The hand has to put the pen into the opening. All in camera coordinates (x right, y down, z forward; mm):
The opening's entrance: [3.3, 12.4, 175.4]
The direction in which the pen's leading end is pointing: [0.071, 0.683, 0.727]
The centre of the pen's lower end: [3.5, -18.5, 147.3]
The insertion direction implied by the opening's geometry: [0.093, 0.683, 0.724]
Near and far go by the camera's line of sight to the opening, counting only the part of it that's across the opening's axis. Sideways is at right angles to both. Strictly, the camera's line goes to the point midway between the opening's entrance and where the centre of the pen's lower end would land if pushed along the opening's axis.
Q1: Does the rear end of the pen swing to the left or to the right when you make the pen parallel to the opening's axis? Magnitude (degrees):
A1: left, 1°
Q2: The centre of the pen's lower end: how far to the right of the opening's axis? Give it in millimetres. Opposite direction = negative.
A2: 4.3
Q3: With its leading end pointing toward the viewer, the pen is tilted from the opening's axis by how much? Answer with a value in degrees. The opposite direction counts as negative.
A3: 0
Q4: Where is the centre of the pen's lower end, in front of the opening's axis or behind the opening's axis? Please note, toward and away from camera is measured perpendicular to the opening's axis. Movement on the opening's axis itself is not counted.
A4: behind
